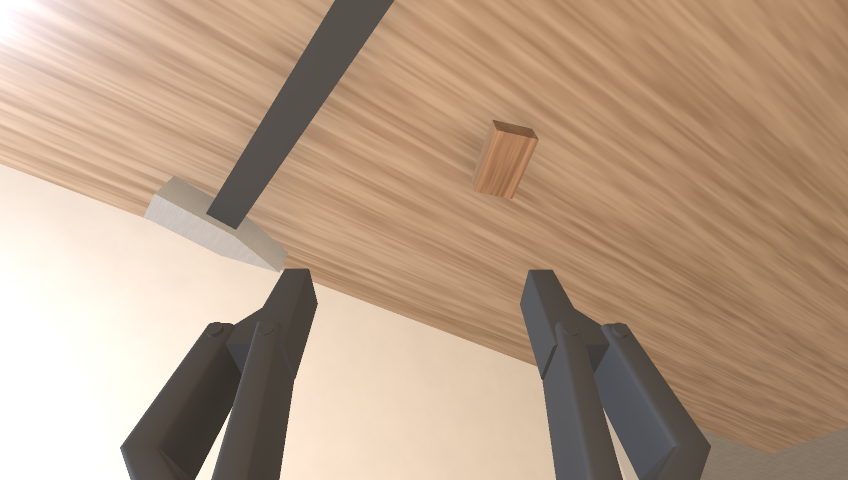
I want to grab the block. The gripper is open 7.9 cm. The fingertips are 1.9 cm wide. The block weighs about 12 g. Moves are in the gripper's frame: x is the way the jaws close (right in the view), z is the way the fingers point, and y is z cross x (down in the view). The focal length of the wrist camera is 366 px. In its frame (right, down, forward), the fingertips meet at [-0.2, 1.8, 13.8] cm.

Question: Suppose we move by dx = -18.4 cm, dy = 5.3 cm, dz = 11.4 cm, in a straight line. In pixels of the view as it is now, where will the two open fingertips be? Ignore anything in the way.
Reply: [101, 221] and [214, 222]

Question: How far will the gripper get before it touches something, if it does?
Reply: About 20.6 cm

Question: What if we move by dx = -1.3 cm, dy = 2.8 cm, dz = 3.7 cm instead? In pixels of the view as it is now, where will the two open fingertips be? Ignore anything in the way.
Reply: [315, 272] and [472, 272]

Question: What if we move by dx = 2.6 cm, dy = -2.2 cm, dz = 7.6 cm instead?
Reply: [392, 146] and [550, 147]

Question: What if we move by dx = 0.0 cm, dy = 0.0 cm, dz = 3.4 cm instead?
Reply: [331, 231] and [507, 232]

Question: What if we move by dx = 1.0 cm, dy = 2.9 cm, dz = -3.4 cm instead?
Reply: [333, 414] and [556, 414]
